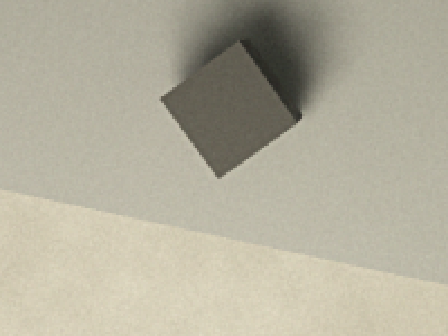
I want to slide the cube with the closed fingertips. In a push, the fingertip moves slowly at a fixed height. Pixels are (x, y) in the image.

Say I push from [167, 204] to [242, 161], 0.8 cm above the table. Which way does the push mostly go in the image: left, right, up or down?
right

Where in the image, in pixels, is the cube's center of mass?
[234, 107]

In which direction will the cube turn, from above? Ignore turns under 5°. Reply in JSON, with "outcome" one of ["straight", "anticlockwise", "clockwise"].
{"outcome": "anticlockwise"}
